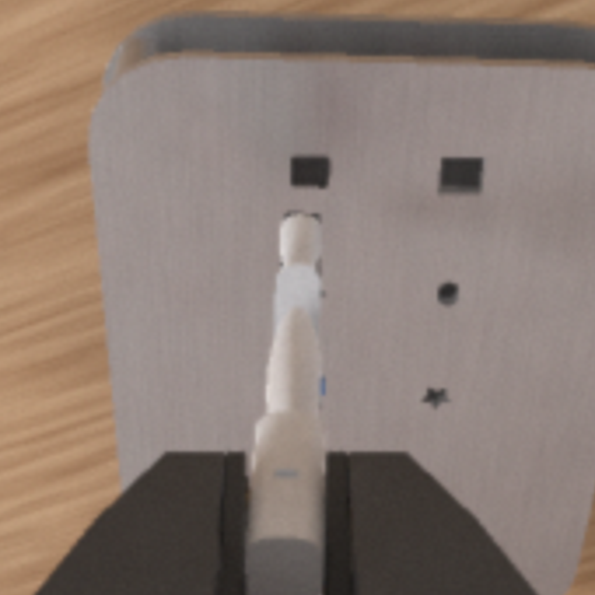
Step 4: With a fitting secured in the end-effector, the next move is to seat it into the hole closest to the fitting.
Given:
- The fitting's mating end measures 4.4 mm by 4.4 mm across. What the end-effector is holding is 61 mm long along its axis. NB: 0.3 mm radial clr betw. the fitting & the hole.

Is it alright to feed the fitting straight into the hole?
Not yet. Tilt the fitting's rear end 11.9 degrees away from the viewer, pivoting on its leading end. Move the fitting 0.8 mm to the right and 3.1 mm toward the viewer. Then push it straight in.
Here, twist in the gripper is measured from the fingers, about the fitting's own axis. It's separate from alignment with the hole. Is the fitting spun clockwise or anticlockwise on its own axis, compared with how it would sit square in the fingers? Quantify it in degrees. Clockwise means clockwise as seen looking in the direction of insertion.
Can't tell exactly from this view: somewhere between 16.0 degrees clockwise and 12.0 degrees anticlockwise. A closer look or another angle would help.
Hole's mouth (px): x=310, y=171
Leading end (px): x=302, y=228
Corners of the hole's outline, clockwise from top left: x=291, y=154, x=330, y=156, x=329, y=188, x=290, y=187
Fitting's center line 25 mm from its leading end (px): x=296, y=332
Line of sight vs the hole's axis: 34.4 degrees
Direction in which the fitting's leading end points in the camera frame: [0.03, -0.39, 0.92]
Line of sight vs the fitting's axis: 25.1 degrees
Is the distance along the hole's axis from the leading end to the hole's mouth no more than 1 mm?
No
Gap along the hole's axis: 7.5 mm
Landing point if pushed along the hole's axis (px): x=303, y=192
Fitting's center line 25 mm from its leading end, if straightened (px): x=297, y=373
